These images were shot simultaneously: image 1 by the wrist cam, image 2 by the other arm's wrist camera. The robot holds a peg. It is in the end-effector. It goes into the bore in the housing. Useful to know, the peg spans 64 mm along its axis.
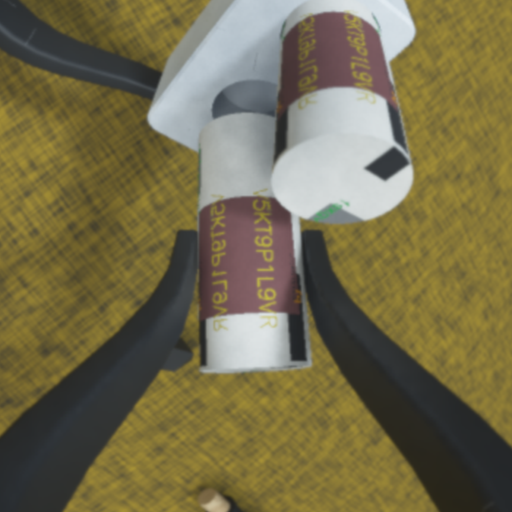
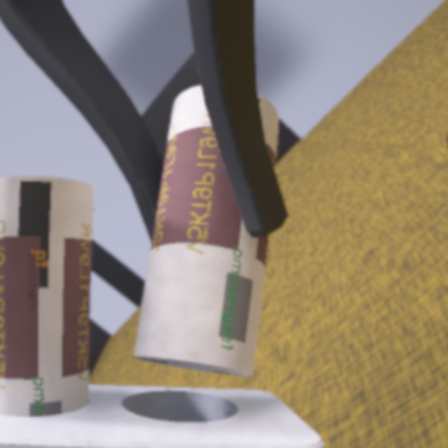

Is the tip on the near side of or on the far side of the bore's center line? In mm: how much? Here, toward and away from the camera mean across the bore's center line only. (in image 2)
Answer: 1.2 mm to the near side

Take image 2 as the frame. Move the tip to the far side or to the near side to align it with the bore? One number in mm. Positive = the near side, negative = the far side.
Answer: -1.2

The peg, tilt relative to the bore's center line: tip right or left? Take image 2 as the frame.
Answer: left

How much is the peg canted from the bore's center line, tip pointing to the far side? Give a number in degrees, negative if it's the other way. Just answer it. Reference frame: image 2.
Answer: -14.5

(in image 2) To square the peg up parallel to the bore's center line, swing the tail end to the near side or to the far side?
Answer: near side
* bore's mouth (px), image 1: x=255, y=114
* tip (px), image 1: x=244, y=138
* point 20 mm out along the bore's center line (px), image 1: x=250, y=164
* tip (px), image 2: x=193, y=366
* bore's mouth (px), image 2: x=180, y=404
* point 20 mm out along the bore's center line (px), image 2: x=184, y=317
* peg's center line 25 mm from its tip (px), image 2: x=208, y=258
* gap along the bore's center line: 9.3 mm
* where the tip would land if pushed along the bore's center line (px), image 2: x=190, y=406
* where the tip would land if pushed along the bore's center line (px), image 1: x=247, y=116
